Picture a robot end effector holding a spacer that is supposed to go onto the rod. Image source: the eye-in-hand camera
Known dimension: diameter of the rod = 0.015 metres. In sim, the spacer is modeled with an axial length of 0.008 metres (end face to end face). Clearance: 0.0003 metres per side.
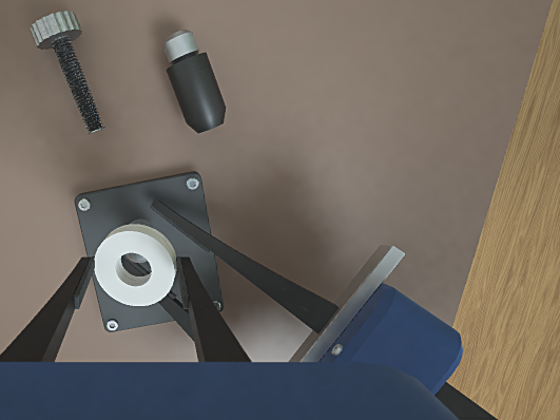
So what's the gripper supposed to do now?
Swing the spacer's tail end 10.7° right and 7.1° closer to the camera, pivoting on its leading end. Then slide it straight on.
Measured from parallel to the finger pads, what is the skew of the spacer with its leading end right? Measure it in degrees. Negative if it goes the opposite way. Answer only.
11.3
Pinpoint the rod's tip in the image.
(139, 249)
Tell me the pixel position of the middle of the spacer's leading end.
(138, 260)
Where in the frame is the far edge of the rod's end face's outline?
(137, 260)
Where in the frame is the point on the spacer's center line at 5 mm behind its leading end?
(135, 266)
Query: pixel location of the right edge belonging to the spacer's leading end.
(176, 267)
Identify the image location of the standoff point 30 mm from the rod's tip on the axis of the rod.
(136, 274)
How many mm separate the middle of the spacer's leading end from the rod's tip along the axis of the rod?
14.2 mm
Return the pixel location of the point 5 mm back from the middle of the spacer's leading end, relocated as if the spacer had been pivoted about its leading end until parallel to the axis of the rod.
(137, 265)
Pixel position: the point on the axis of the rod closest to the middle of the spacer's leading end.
(138, 260)
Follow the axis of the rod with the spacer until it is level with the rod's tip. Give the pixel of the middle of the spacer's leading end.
(139, 250)
